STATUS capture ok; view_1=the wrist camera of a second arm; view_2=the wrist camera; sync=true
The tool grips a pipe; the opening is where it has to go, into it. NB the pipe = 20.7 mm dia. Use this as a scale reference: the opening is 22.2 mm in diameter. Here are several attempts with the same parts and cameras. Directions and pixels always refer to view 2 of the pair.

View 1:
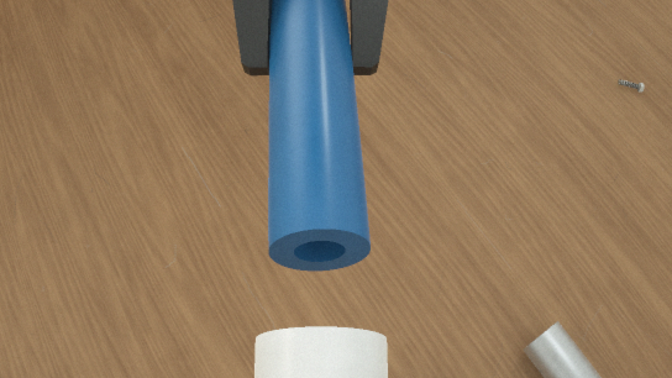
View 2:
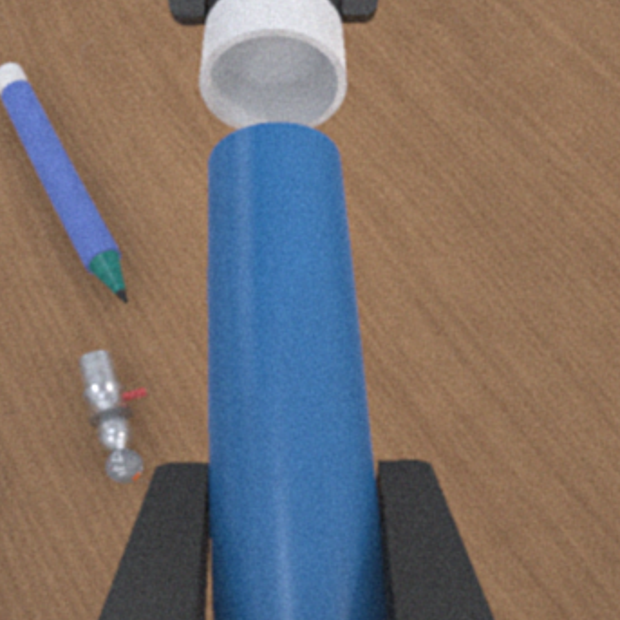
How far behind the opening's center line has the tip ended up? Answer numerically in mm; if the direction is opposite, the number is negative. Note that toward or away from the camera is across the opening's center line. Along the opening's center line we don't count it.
0
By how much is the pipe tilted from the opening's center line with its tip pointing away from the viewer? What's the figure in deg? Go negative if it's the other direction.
-3.5
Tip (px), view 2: (274, 165)
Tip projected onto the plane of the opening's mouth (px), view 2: (274, 85)

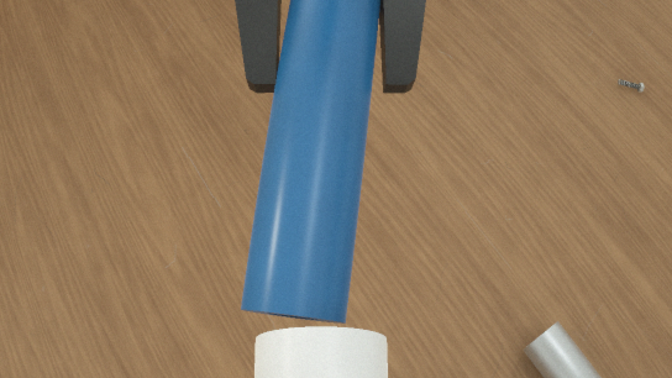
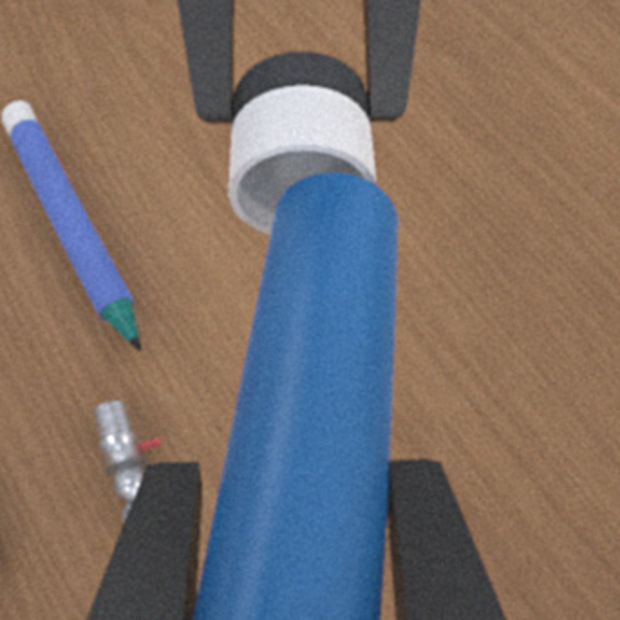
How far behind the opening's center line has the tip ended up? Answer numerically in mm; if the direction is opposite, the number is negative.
1
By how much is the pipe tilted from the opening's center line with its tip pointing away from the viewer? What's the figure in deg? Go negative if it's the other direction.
12.2
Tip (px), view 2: (336, 221)
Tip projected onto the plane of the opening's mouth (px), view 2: (334, 198)

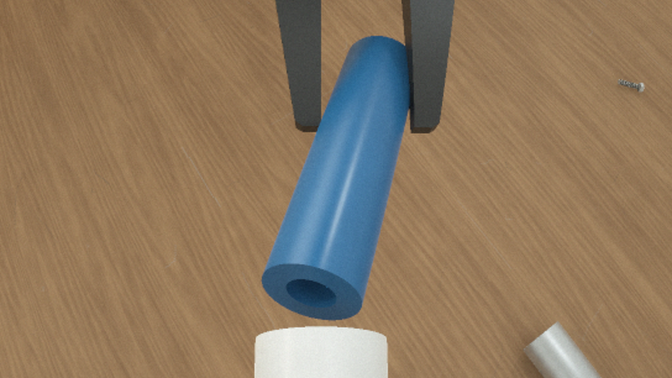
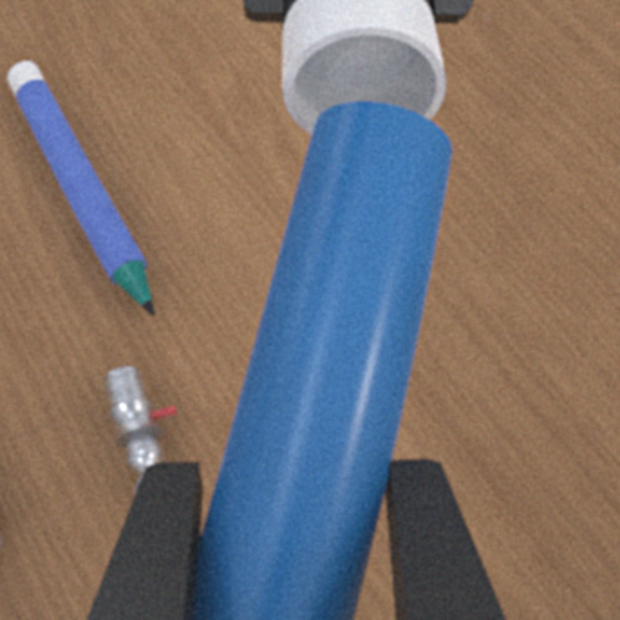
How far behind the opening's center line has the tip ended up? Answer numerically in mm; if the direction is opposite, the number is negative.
1
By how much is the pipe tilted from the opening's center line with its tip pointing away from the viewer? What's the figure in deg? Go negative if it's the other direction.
-11.3
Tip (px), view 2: (382, 141)
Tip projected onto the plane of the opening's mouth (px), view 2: (377, 95)
